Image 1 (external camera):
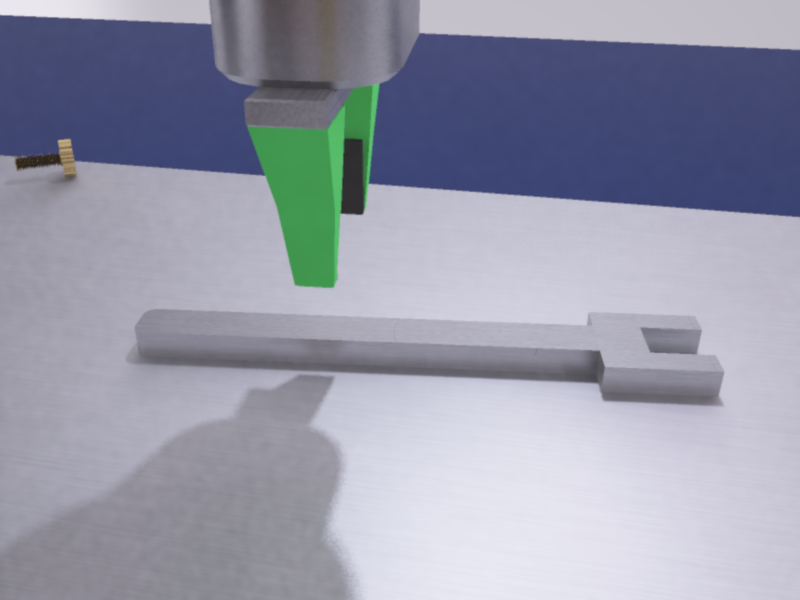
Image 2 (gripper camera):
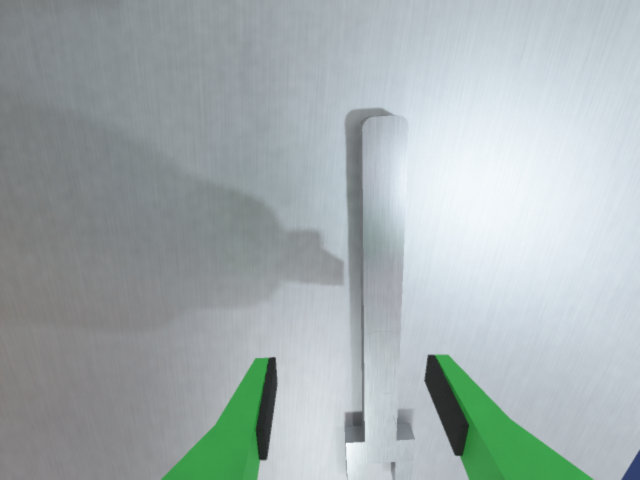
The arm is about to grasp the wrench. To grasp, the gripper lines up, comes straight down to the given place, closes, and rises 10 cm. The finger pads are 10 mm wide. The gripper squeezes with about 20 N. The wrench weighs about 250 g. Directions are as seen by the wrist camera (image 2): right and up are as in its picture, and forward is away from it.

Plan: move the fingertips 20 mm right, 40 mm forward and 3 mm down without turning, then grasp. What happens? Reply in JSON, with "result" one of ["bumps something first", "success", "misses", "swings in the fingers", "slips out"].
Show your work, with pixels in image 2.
Open fingertips: (335, 339) and (441, 337)
Their height above the table: 12 mm
Way in: clear.
Between the pads: nothing. They close 2 mm short of it.
Answer: {"result": "misses"}

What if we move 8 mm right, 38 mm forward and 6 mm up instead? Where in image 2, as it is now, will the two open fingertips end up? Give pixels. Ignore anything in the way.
(308, 319) and (415, 317)

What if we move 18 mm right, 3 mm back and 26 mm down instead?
(336, 461) and (488, 458)

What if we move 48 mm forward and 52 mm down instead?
(290, 443) and (391, 441)

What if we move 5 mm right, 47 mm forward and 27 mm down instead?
(301, 388) and (401, 387)

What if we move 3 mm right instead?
(286, 369) and (435, 367)

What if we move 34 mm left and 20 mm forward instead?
(191, 347) and (314, 345)
